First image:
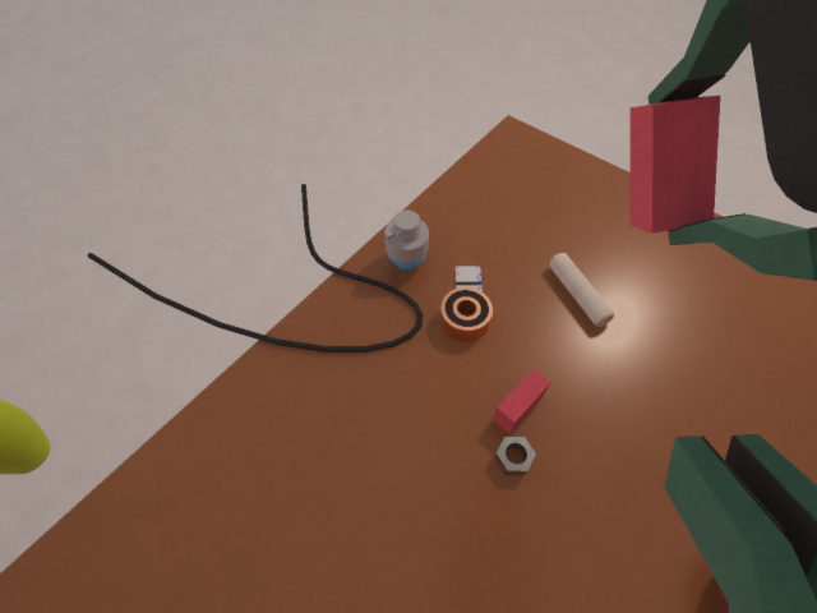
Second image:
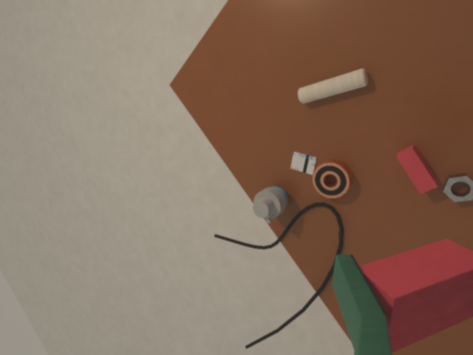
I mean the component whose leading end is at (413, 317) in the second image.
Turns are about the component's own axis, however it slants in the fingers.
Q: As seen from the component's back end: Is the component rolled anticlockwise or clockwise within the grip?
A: anticlockwise
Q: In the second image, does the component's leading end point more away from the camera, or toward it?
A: away
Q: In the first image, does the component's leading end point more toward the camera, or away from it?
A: toward
